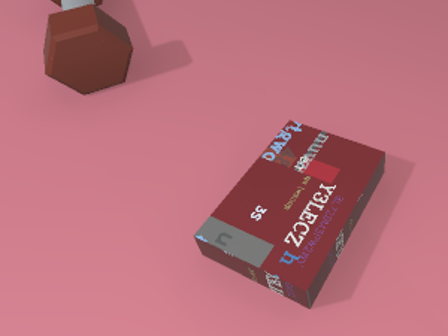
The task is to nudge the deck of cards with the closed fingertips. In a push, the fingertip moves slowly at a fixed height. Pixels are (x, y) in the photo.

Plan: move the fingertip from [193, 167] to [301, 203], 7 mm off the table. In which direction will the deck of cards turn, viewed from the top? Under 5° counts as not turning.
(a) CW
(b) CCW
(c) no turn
c
